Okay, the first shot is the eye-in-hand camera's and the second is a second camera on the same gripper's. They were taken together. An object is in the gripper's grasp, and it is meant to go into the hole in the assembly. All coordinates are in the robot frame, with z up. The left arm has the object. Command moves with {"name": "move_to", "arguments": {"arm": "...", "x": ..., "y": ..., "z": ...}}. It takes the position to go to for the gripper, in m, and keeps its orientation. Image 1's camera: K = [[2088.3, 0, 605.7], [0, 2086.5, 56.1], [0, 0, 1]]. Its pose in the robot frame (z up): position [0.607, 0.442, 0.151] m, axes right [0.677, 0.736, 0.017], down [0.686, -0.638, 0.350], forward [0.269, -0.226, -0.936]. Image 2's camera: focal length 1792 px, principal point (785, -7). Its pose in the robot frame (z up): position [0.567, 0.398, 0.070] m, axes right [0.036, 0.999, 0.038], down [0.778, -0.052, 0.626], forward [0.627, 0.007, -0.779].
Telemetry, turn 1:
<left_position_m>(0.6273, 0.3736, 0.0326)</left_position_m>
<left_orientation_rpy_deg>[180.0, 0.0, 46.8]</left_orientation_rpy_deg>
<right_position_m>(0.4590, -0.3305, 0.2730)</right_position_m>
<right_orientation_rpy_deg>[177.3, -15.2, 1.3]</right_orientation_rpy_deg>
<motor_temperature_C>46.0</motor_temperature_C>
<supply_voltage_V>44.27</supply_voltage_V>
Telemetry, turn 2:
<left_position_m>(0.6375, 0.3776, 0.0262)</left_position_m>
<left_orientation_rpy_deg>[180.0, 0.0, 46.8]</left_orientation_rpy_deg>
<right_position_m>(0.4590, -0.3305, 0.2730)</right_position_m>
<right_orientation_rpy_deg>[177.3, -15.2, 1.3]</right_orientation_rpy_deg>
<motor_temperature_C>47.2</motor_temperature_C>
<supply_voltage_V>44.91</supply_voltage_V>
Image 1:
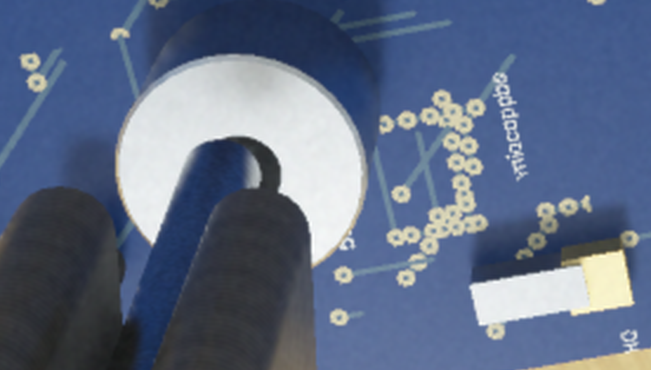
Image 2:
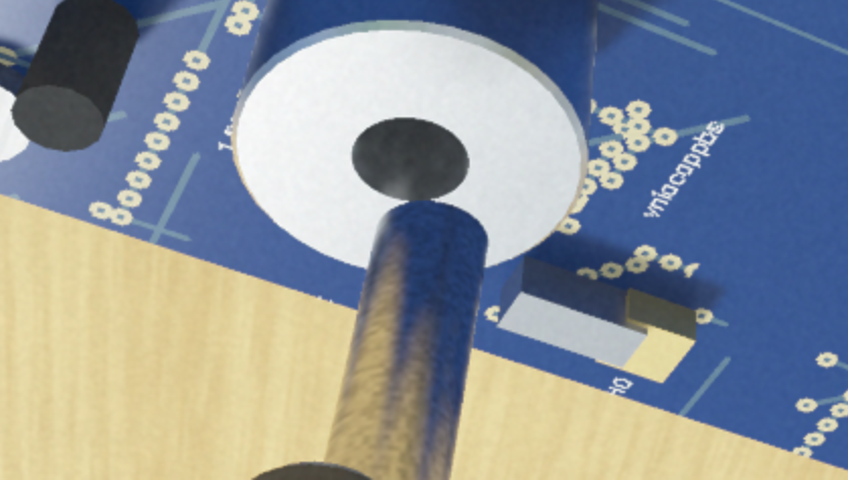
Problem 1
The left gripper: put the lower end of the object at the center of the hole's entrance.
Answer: {"name": "move_to", "arguments": {"arm": "left", "x": 0.6403, "y": 0.3748, "z": 0.0172}}
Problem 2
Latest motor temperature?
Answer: 47.2 C
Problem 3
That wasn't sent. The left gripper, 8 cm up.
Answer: {"name": "move_to", "arguments": {"arm": "left", "x": 0.6375, "y": 0.3776, "z": 0.1062}}
